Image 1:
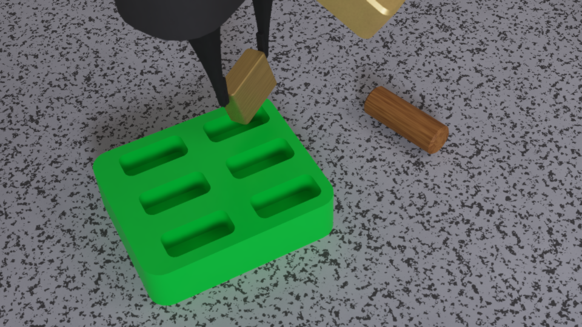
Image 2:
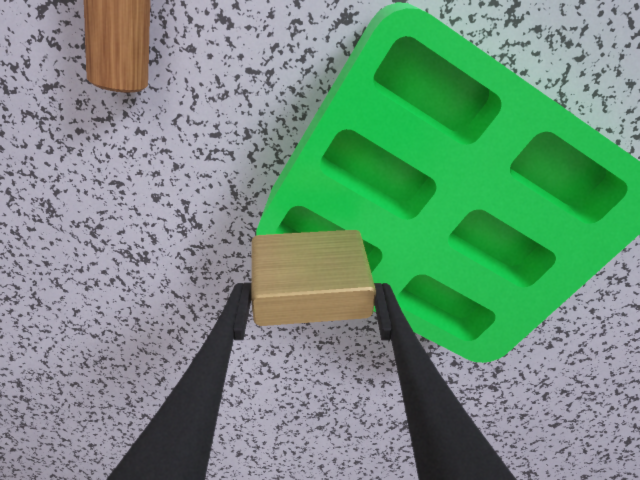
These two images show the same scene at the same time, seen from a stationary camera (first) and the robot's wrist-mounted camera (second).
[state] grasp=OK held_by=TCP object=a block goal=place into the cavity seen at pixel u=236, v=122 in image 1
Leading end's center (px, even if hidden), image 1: [254, 101]
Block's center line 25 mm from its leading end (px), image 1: [240, 72]
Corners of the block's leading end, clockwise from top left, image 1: [260, 78], [277, 83], [247, 125], [230, 119]
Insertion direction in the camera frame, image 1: [0.03, 0.65, 0.76]
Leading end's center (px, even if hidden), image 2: [306, 246]
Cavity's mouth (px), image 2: [329, 245]
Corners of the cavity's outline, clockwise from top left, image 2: [294, 201], [387, 252], [360, 286], [270, 238]
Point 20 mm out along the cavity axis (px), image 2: [326, 276]
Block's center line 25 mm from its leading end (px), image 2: [314, 305]
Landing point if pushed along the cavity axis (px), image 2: [310, 222]
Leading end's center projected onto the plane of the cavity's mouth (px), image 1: [255, 121]
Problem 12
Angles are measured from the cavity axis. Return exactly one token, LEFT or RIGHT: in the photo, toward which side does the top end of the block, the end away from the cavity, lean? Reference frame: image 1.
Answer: LEFT
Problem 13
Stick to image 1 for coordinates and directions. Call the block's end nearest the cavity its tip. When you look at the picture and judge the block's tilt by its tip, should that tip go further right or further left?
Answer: The tip should go further left.
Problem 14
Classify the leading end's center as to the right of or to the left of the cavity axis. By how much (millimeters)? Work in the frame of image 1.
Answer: Right, 11.5 mm
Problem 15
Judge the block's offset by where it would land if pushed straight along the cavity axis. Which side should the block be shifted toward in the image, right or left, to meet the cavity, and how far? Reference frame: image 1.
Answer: Left, 11.5 mm
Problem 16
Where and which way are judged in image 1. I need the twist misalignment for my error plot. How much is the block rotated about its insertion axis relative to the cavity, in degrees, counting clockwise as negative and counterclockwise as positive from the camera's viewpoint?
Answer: 30°
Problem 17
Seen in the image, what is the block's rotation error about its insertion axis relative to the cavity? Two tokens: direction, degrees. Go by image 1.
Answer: anticlockwise 30
